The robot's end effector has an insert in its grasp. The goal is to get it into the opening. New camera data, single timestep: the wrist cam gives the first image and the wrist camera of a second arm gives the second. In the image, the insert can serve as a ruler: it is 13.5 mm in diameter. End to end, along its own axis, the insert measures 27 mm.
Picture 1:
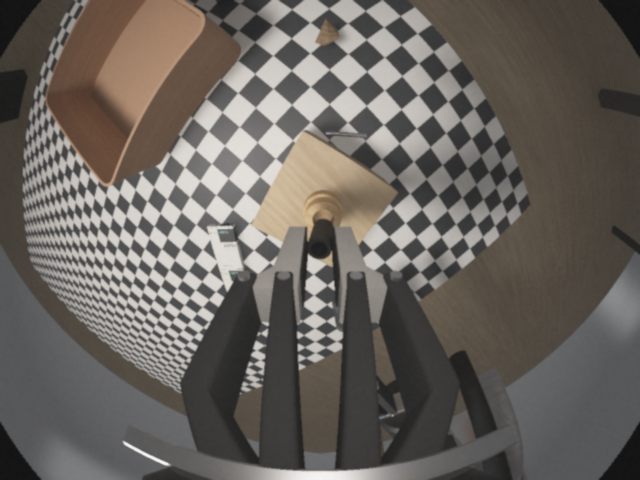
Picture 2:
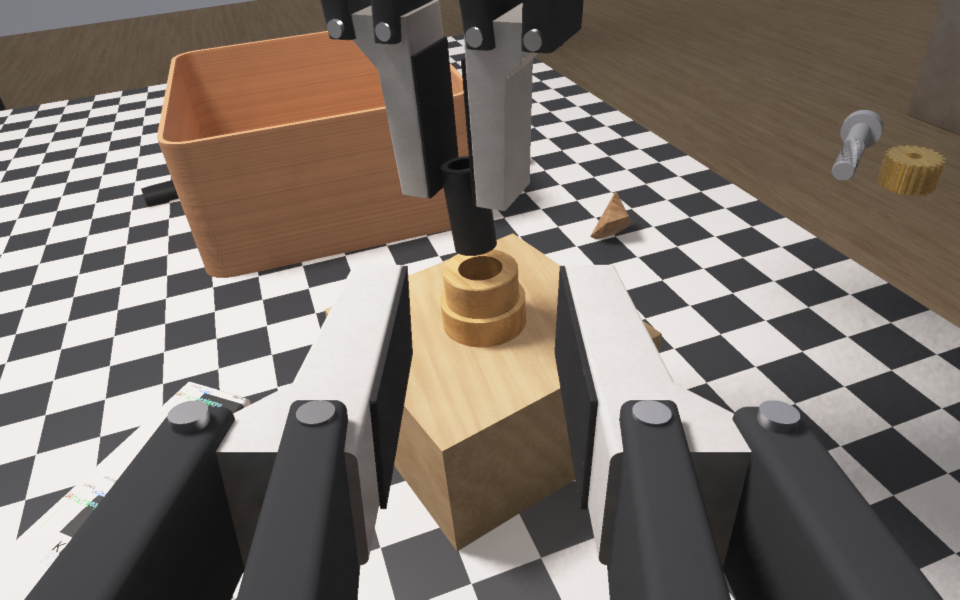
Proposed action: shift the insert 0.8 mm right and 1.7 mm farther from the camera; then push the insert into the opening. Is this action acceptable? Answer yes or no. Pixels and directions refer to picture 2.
No. Tilt the insert's tail end 4 degrees right and 4 degrees closer to the camera, pivoting on its tip. Then make that move, and slide it straight in.
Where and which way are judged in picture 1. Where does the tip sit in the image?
(323,228)
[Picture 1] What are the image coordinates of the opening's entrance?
(323,219)
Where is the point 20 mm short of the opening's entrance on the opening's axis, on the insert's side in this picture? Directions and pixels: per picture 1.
(323,233)
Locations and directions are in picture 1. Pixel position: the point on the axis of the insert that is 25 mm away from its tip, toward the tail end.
(319,247)
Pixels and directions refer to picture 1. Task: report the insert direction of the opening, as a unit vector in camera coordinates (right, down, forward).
[0.00, -0.48, 0.88]
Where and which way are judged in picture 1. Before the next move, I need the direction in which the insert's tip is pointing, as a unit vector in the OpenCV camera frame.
[0.10, -0.45, 0.89]
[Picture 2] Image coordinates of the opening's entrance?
(480,267)
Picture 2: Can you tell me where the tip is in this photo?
(475,245)
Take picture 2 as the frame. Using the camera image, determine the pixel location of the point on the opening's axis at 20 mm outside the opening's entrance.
(475,213)
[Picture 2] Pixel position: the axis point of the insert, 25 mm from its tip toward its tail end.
(463,171)
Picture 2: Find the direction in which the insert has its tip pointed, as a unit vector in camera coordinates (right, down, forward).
[0.14, 0.84, 0.53]
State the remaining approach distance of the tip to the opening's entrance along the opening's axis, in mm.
9.5 mm
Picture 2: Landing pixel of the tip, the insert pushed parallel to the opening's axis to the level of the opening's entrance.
(478,270)
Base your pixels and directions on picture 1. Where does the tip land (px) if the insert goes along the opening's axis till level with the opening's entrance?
(323,222)
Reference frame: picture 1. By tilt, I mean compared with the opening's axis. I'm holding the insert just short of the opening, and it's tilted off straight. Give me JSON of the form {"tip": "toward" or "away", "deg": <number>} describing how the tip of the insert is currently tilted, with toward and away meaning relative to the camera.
{"tip": "away", "deg": 2}
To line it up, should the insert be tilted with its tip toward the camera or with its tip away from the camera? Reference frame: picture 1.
Tilt it 2° with its tip toward the camera.
